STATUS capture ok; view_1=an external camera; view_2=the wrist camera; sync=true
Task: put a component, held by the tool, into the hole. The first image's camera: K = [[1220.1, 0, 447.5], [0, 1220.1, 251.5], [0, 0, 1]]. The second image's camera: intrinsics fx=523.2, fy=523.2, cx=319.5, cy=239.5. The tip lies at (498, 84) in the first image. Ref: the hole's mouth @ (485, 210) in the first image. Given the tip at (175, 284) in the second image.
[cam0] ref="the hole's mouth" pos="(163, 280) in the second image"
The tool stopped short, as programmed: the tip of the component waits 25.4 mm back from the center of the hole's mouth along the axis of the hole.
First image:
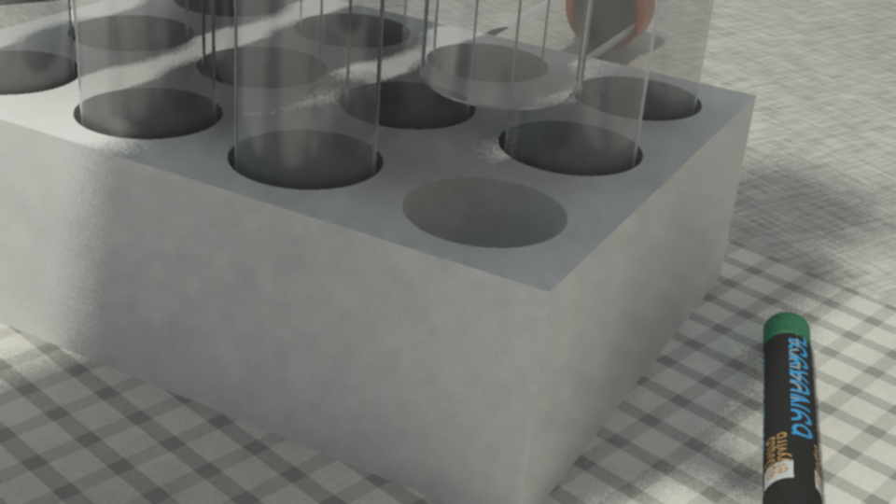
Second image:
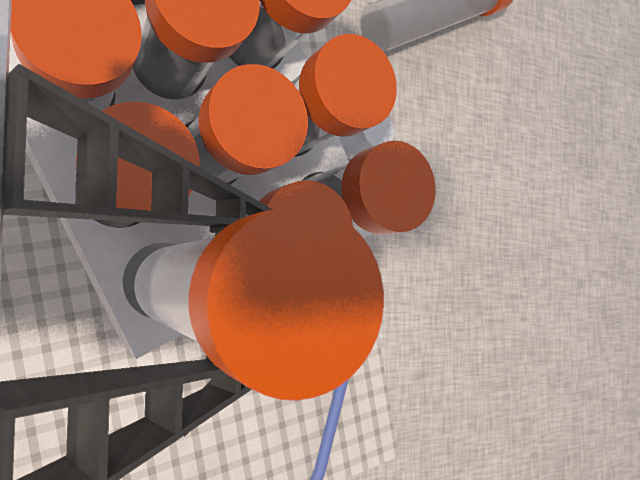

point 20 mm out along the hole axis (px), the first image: (494, 111)
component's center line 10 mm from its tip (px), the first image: (504, 30)
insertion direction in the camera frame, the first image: [-0.07, 0.89, 0.45]
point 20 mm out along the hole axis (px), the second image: (173, 281)
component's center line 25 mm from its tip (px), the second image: (190, 286)
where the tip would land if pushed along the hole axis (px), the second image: (162, 283)
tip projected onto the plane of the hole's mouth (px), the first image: (486, 212)
